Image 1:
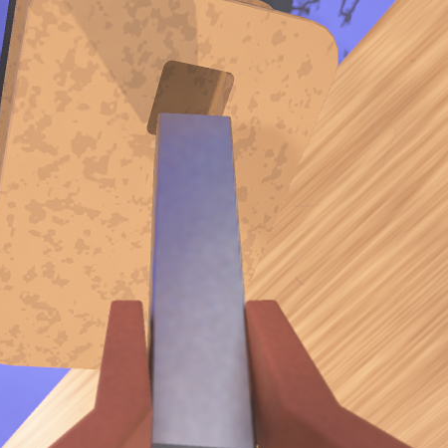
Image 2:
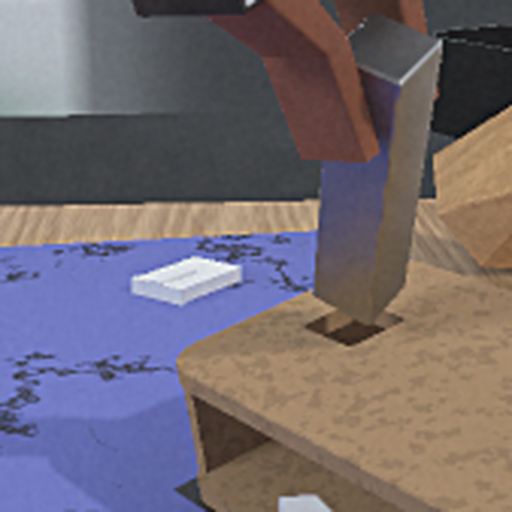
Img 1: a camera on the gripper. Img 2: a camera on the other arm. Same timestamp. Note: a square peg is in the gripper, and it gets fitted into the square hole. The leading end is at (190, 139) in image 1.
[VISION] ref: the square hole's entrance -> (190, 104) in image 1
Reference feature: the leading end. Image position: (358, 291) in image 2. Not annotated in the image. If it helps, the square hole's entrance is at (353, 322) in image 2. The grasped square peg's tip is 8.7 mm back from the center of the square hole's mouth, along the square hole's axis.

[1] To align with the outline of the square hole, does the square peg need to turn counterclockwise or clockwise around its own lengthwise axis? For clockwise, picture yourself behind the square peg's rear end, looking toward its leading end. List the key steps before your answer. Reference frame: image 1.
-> Across its leading end, its midline runs from (158, 137) to (222, 141)
Matched to the square hole, that would run from (160, 131) to (220, 147)
So it's rolled about 15° counterclockwise
Final answer: clockwise

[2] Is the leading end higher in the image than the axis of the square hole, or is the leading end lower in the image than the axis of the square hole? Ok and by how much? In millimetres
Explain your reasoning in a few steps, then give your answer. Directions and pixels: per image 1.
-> Leading end at (190, 139), square hole at (190, 104)
Gap along the axis ≈ 8.7 mm
Pushed straight in, it lands at (177, 124)
Its miss has a component of 19.5 px down in the image
Scale that way ≈ 4.83 px/mm
Offset = 19.5 / 4.83 = 4.0 mm
Final answer: lower, 4.0 mm

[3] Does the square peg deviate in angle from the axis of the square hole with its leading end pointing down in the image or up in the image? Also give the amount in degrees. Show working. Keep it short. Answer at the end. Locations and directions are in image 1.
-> Leading end at (190, 139)
50 mm back along its center line: (194, 389)
If it were straight, that would be at (319, 290)
The difference has a component of 115.7 px down in the image
At about 6.08 px/mm, that's 115.7 / 6.08 = 19.0 mm
Its rear end leans asin(19.0 / 50) = 22° that way, so its leading end points up in the image
Final answer: up, 22 degrees

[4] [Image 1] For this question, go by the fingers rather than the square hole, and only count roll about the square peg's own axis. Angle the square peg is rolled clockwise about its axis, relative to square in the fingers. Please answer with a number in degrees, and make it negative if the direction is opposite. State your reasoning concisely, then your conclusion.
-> Across its leading end, its midline runs from (158, 137) to (222, 141)
Square in the fingers, that would run from (158, 137) to (222, 141)
So it's rolled about 0°
Final answer: 0

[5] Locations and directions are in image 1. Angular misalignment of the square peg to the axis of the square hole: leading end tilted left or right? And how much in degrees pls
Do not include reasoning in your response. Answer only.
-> right, 14 degrees

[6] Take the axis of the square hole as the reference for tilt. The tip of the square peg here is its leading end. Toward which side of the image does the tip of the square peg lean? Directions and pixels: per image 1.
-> Right
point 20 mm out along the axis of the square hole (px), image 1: (225, 139)
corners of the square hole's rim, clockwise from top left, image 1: (165, 58), (236, 73), (212, 145), (145, 133)
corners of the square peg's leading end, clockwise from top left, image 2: (349, 259), (402, 286), (367, 325), (314, 296)
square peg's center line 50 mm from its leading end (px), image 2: (381, 95)
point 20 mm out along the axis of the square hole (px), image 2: (341, 231)
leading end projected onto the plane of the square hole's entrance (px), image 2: (363, 331)

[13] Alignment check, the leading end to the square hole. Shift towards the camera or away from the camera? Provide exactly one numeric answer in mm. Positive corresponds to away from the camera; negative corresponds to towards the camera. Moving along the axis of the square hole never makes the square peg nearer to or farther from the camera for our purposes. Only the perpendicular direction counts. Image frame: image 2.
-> +4.4

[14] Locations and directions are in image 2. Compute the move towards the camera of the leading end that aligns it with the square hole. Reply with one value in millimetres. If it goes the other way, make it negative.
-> -4.4

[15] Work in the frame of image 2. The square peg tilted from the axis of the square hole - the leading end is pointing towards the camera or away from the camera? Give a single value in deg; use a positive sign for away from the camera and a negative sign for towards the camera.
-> +25

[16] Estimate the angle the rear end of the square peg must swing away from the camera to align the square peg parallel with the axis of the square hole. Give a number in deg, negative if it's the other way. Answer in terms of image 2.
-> +25

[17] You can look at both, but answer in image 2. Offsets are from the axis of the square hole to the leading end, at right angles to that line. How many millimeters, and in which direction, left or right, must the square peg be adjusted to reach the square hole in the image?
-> 1.7 mm, left

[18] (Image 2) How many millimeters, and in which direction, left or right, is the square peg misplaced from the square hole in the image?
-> 1.7 mm, right
